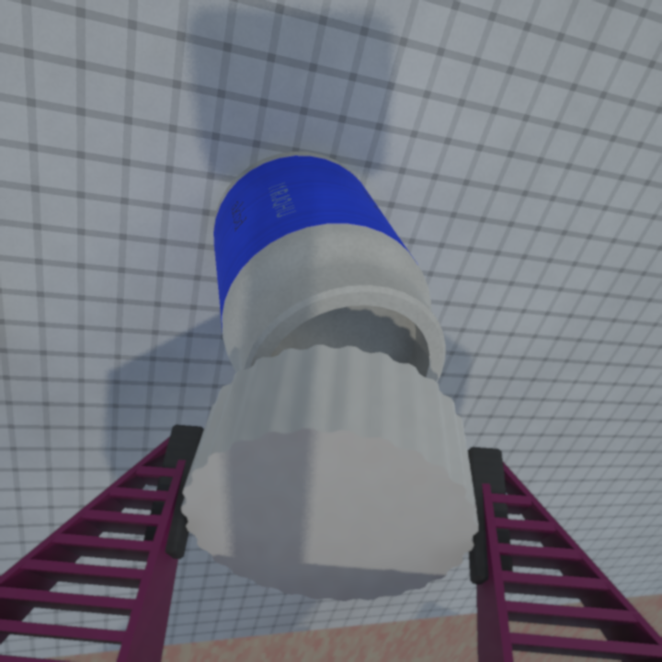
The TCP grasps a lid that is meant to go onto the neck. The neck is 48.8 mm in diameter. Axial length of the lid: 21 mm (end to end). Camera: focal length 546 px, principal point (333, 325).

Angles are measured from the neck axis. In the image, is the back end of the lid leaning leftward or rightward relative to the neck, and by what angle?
Leftward, 16.5°

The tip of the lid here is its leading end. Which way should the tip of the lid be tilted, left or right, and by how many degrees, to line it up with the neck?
Left, 16.5 degrees

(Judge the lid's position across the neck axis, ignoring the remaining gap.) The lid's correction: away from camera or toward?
Toward the camera.

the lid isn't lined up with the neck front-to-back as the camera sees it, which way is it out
back, away from the camera

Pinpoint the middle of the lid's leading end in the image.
(335, 442)

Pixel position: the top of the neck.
(348, 376)

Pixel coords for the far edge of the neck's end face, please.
(367, 439)

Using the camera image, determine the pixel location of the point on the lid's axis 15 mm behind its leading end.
(330, 501)

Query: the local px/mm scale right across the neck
4.3

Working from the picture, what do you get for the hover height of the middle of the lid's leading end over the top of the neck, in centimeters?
1.38

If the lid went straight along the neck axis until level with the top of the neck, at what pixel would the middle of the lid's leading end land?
(322, 399)
